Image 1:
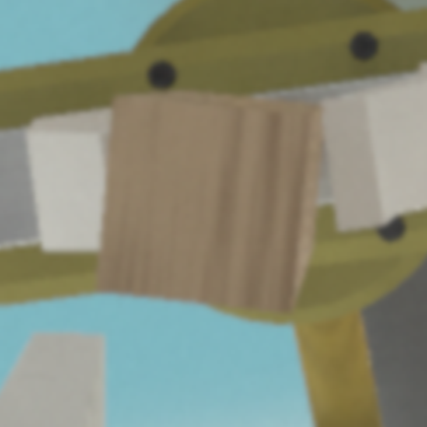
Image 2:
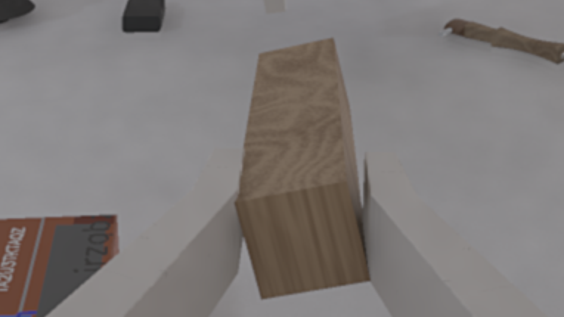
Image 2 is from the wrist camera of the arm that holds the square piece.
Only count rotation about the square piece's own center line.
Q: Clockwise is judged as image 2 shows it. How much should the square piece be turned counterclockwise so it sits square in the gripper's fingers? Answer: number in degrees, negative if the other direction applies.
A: -13.6
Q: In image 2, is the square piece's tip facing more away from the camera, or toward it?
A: away
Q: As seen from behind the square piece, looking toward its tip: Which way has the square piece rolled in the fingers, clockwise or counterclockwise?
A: counterclockwise
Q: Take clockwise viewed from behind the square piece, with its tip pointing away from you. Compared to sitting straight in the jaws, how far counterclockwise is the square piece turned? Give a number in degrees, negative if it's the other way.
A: 13.6
